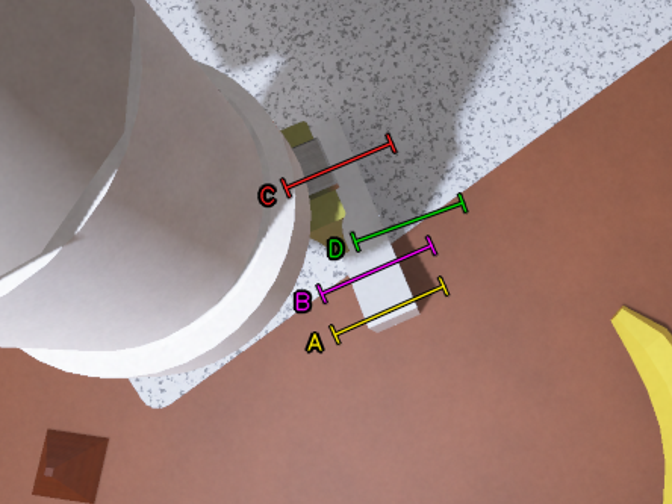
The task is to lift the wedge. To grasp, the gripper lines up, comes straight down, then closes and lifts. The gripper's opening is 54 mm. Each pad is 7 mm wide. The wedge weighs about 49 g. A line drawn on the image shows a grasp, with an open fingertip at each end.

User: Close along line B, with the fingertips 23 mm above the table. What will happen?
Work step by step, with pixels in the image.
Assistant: Open fingertips: (321, 293) and (431, 245)
Way in: clear.
The fingers overlap it by 12 mm from their tips.
Width at the pads: 21 mm
Once gripped, the pads press on it head-on.
Weight: about 49 g
Center of mass: (365, 246), 13 mm horizontally from the middle of where it's gripped
The pads can hold that.
Answer: It's held firmly, and lifts cleanly.
